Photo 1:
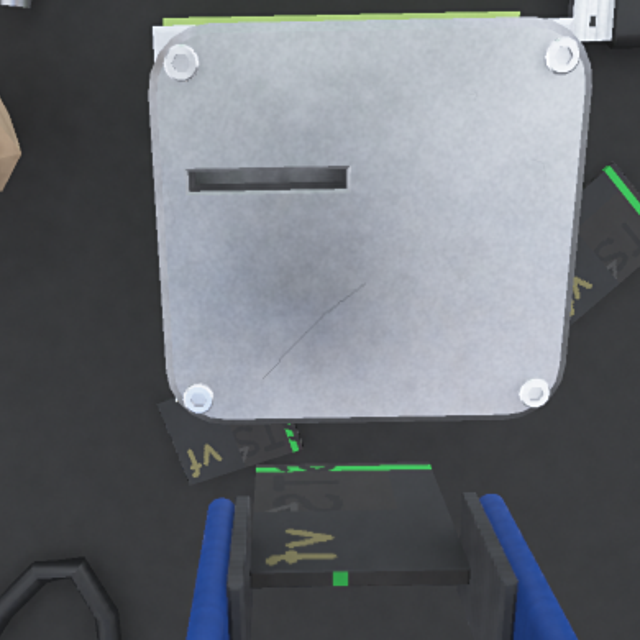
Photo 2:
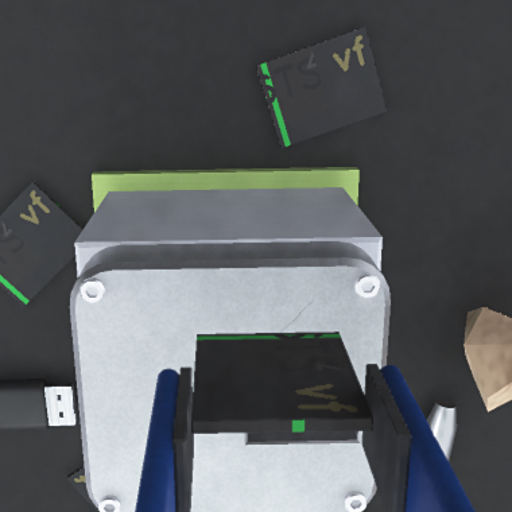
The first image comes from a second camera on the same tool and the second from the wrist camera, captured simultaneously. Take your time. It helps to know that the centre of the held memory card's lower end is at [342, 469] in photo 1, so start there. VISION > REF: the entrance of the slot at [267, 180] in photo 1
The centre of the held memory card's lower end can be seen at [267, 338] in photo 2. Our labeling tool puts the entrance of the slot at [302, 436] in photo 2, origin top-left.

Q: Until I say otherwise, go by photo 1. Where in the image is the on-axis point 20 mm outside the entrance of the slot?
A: [266, 194]
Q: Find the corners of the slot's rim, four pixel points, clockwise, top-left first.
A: [187, 172], [347, 169], [347, 189], [188, 192]
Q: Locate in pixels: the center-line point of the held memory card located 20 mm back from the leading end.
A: [352, 531]
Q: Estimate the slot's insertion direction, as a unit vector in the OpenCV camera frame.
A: [0.00, -0.37, 0.93]
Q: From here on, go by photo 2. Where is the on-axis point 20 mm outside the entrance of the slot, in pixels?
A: [312, 483]
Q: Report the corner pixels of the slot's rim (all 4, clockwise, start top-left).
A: [247, 431], [358, 429], [358, 441], [247, 442]
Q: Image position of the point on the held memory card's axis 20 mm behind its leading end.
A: [275, 387]
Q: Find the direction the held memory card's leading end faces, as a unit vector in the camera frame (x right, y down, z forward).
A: [0.00, -0.37, 0.93]
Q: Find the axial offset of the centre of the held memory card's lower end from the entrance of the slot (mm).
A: 32.0
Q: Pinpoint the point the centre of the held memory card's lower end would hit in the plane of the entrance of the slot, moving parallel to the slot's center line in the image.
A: [258, 282]
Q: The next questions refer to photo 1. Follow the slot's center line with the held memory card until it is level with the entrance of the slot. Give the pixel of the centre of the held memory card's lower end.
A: [331, 400]
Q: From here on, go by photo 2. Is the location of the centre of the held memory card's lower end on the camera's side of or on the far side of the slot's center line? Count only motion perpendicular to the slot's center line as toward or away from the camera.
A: Camera's side
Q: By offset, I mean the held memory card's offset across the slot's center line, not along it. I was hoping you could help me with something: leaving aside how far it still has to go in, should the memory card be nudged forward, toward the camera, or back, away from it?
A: back
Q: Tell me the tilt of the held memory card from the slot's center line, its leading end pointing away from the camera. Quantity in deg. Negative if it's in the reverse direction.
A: 0.0
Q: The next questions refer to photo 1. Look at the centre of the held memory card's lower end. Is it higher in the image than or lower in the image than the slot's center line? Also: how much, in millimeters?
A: 36.0 mm lower
